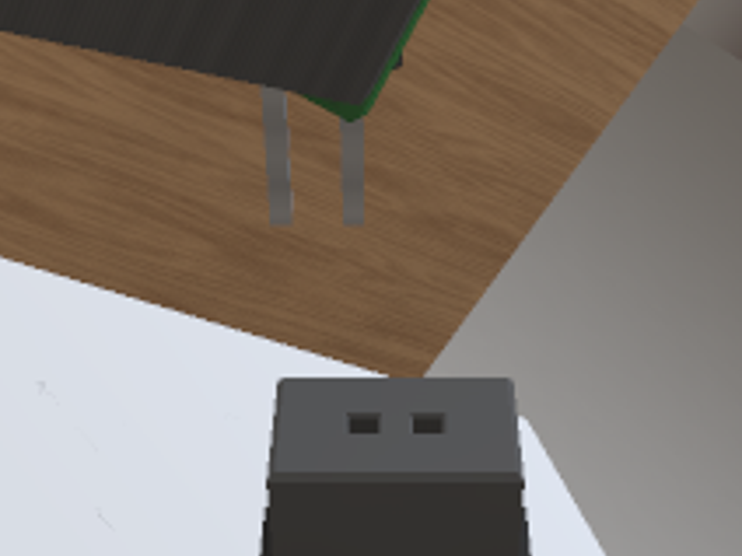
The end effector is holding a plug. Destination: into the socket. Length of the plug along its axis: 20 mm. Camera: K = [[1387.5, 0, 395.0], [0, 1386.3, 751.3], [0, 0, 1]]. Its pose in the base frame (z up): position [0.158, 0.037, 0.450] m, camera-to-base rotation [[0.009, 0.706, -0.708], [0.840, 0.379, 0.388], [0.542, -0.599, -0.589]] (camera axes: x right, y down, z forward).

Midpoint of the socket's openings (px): [395, 422]
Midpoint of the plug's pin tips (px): [317, 220]
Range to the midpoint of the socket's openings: 7.7 cm
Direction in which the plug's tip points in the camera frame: [0.00, 0.68, 0.73]
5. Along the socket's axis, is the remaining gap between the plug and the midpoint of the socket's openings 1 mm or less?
No
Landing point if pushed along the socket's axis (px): [326, 421]
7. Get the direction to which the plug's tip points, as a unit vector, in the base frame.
[-0.04, 0.54, -0.84]
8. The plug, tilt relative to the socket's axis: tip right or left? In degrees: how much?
0°
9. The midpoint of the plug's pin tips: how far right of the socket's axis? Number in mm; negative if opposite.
-3.8
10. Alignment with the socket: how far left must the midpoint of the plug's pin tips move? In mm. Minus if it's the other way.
-3.8
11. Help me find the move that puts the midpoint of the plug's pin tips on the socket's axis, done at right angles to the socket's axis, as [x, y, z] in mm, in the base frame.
[0.2, 3.2, 2.0]
